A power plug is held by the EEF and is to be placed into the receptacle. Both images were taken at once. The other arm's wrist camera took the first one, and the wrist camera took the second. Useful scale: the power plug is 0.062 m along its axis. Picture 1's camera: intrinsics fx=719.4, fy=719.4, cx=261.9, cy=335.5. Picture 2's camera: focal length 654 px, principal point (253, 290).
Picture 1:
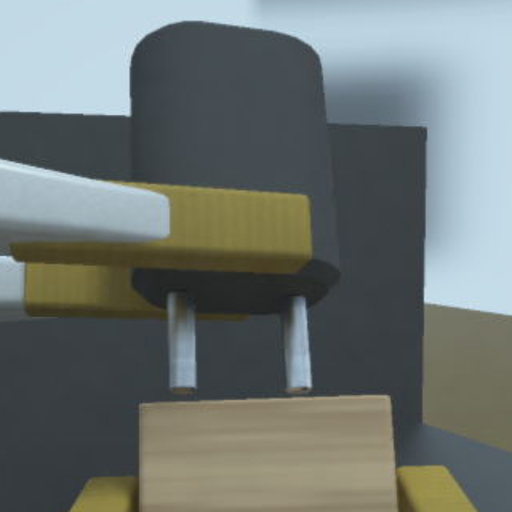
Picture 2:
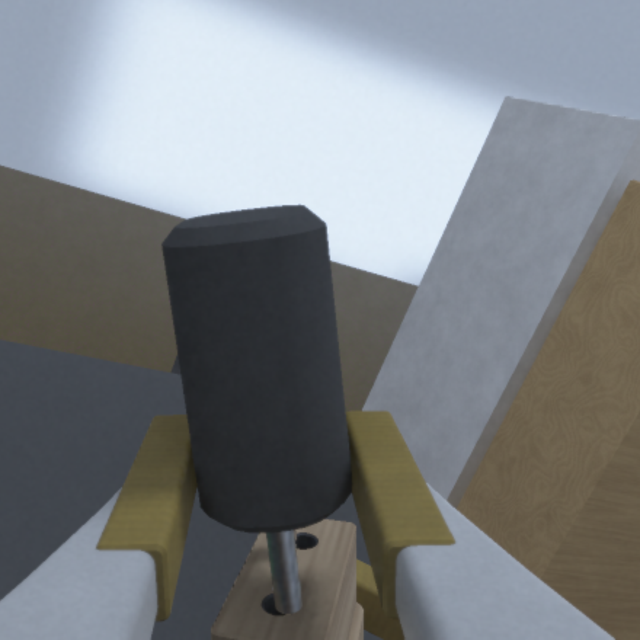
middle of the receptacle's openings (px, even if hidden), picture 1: (264, 404)
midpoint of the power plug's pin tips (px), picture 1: (241, 392)
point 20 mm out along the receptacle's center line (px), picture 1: (260, 283)
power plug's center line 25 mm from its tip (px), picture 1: (235, 247)
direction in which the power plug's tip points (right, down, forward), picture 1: [0.05, 0.96, -0.28]
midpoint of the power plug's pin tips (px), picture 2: (287, 571)
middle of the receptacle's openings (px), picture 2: (292, 569)
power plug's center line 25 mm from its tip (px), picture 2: (270, 435)
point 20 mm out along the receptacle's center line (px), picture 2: (290, 465)
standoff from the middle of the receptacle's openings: 2 mm
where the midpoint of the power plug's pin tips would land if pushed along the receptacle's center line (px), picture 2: (287, 582)
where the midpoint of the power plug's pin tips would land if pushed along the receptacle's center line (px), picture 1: (242, 405)
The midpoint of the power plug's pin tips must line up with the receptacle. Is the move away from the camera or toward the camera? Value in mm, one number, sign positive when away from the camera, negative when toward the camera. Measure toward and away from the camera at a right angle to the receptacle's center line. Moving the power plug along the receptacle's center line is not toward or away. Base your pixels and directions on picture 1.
0
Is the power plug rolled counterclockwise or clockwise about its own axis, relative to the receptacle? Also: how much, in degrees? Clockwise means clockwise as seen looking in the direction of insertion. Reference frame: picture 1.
15 deg counterclockwise
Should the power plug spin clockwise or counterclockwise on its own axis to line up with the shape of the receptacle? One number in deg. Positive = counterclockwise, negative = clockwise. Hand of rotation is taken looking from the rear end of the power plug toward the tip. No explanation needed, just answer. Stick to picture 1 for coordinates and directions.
-15
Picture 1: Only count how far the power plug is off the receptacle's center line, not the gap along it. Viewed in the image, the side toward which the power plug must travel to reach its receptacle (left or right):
Right
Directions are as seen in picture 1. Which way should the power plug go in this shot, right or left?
It should go right.
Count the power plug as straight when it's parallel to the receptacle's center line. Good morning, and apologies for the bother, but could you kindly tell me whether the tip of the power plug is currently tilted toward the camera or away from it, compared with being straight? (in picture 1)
Toward
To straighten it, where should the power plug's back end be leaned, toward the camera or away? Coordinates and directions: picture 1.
It should be leaned toward the camera.
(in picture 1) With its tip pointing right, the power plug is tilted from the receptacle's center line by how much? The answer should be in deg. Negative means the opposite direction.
+1
